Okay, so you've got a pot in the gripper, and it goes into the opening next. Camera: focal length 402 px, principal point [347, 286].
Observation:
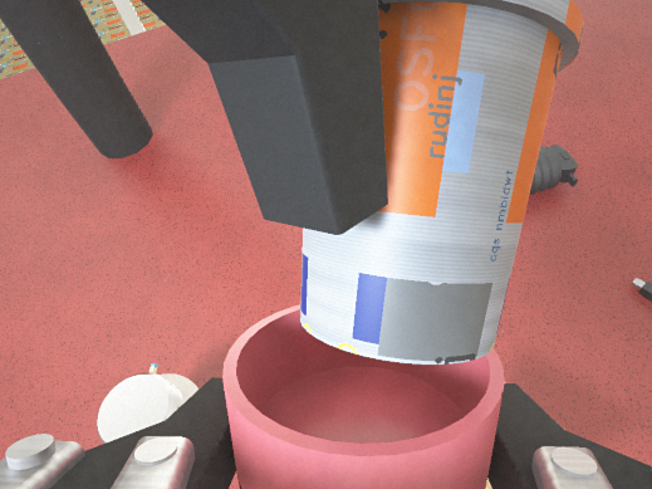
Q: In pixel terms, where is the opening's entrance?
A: [361, 352]
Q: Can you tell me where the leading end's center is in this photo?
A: [395, 323]
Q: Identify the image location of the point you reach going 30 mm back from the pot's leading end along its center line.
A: [426, 81]
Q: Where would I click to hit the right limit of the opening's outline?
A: [486, 357]
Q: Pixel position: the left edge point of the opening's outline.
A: [243, 347]
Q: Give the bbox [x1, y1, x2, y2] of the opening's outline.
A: [237, 301, 489, 442]
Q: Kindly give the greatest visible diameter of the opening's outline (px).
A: 252 px
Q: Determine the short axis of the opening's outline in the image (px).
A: 141 px
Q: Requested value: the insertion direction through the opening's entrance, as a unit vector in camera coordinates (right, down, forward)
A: [0.00, 0.92, 0.39]
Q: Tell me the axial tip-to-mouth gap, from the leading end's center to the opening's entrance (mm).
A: 4.6 mm
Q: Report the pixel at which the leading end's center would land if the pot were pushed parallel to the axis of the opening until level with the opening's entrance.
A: [393, 352]
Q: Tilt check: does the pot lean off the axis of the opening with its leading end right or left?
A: left
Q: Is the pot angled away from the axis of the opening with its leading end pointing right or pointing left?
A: left
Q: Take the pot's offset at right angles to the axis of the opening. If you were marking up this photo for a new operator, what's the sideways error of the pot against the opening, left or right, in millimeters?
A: Right, 4.4 mm
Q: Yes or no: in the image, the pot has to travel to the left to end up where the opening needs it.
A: Yes
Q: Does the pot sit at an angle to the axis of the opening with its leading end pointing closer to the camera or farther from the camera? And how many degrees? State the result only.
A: closer, 10°
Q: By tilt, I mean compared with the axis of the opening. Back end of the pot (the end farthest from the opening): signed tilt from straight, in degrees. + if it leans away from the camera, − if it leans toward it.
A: 10°
